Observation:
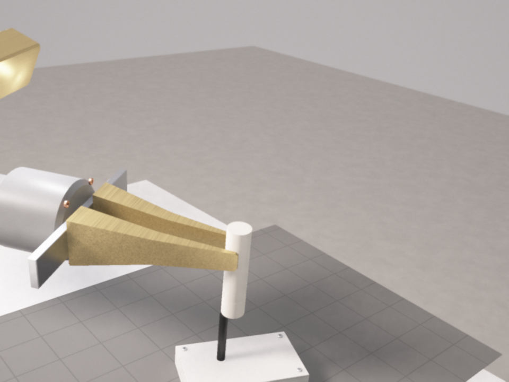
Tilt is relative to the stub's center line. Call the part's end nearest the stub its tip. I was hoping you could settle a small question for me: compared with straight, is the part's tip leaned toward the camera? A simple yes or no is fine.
No
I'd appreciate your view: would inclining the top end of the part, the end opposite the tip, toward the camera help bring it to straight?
No
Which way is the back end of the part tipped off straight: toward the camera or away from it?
The back end is tipped toward the camera.
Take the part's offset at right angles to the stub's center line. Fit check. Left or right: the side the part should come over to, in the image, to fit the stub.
Left
